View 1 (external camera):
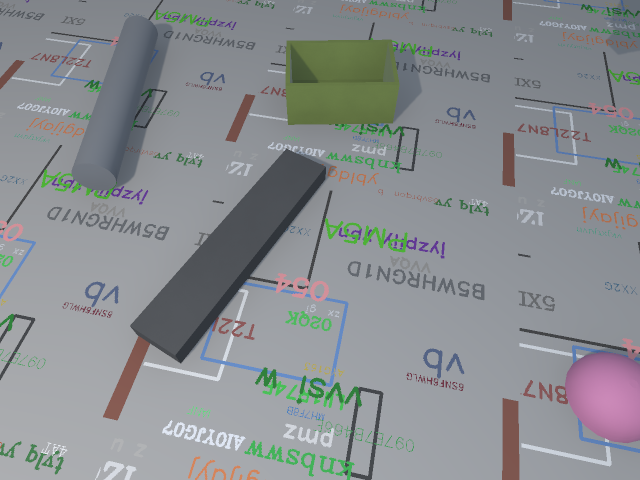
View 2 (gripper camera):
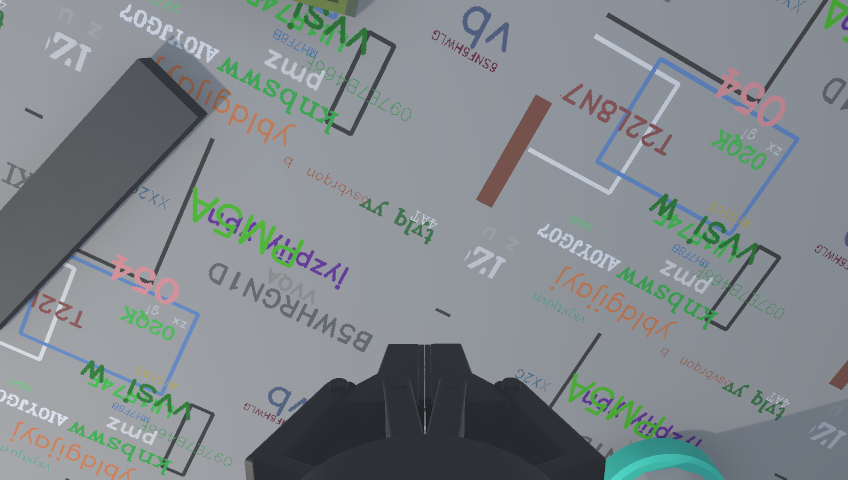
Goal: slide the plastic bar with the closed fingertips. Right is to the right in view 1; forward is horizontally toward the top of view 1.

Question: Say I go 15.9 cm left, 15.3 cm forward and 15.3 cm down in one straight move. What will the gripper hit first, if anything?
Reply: The tray
